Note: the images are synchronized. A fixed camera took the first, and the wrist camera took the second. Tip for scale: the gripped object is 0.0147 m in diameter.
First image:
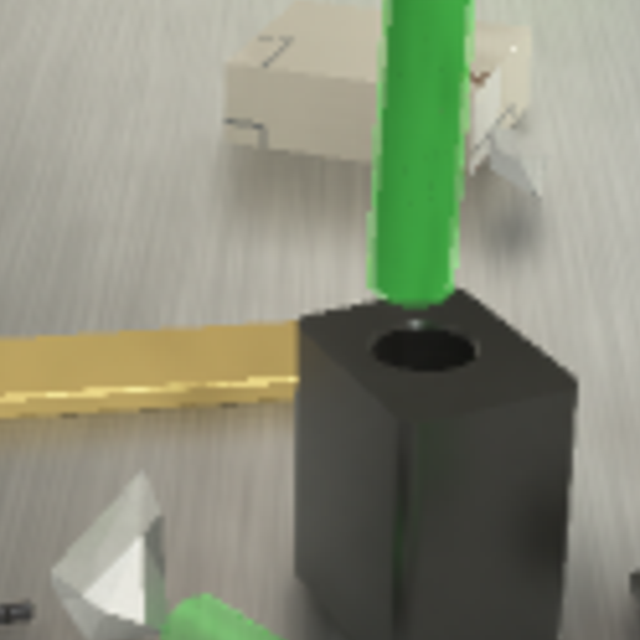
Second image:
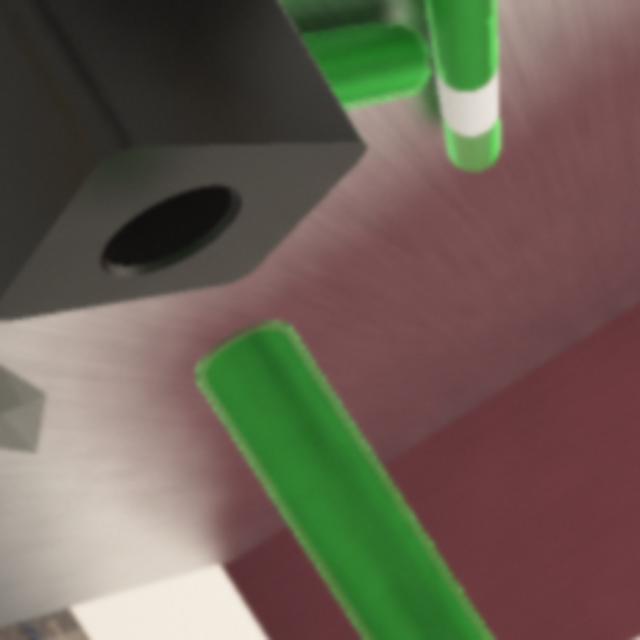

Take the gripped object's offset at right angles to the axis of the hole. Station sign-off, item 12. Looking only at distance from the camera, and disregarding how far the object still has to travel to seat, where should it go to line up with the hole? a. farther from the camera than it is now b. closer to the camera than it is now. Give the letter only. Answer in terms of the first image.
a
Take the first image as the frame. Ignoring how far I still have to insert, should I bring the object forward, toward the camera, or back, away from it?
I should bring it back.
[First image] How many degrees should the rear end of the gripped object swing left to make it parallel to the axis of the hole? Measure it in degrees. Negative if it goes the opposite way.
2
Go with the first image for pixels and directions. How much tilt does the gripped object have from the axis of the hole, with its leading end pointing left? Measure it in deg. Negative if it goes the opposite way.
2
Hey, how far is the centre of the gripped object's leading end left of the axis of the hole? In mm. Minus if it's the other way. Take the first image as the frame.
2.7
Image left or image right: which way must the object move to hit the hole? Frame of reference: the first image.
Image right
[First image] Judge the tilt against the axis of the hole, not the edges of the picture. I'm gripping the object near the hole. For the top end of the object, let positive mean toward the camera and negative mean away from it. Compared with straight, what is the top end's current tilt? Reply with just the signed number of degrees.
-3
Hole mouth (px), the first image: (423, 345)
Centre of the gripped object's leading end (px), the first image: (409, 291)
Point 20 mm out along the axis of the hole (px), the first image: (427, 240)
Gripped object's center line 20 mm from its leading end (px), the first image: (417, 179)
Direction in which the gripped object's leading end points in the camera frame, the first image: [-0.03, 0.92, 0.40]
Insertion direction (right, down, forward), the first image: [0.01, 0.89, 0.45]
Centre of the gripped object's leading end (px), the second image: (240, 348)
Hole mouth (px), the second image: (173, 232)
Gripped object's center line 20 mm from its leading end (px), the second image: (320, 472)
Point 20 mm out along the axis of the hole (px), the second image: (257, 369)
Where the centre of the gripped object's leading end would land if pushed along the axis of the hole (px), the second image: (183, 256)
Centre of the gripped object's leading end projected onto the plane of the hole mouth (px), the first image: (407, 367)
